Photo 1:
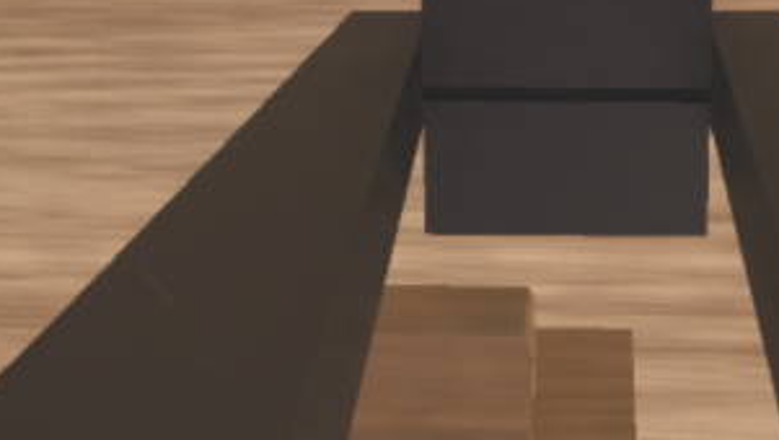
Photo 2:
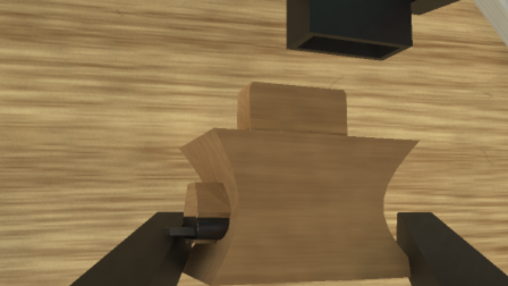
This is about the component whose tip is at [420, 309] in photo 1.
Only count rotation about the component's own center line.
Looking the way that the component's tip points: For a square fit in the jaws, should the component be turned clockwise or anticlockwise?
Anticlockwise
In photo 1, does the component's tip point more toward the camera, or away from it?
Toward
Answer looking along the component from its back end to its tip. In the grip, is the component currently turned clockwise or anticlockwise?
Clockwise
